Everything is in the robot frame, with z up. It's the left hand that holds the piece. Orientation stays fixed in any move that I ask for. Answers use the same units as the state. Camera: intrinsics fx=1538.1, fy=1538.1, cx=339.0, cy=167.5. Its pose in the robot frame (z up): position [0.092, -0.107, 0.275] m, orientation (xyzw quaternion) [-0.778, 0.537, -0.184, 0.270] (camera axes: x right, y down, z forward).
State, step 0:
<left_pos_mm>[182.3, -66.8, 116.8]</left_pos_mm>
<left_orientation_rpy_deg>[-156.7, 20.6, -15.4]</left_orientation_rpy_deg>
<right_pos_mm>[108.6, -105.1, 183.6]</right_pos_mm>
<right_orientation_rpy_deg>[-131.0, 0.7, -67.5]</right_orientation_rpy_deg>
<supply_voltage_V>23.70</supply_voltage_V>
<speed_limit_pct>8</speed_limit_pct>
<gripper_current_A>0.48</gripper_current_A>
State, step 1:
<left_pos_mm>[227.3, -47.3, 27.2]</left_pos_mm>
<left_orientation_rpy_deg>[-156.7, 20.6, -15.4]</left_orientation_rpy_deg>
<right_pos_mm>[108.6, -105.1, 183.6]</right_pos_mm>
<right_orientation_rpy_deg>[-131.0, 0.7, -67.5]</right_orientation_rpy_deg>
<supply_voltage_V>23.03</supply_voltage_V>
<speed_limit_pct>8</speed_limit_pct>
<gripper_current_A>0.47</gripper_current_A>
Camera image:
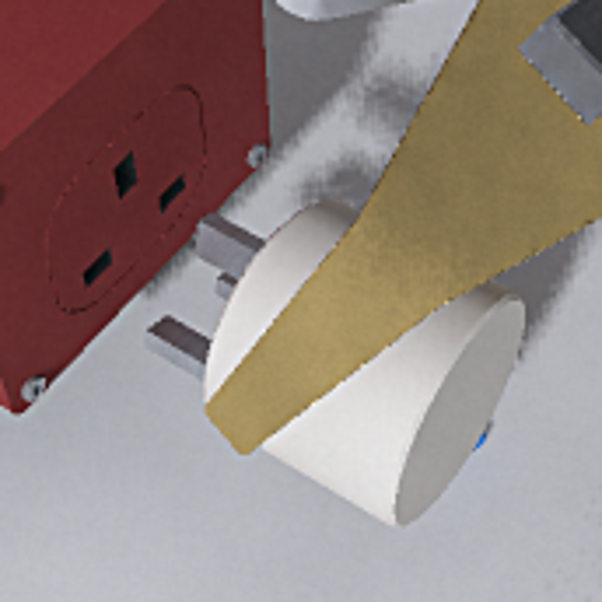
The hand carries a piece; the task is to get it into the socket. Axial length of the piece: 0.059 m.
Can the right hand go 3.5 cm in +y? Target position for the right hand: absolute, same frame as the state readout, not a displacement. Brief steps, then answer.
Now at [108.6, -105.1, 183.6]
Move by [0.0, 35.0, 0.0]
x: 108.6 + 0.0 = 108.6
y: -105.1 + 35.0 = -70.1
z: 183.6 + 0.0 = 183.6
Answer: [108.6, -70.1, 183.6]
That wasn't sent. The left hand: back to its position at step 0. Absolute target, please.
[182.3, -66.8, 116.8]
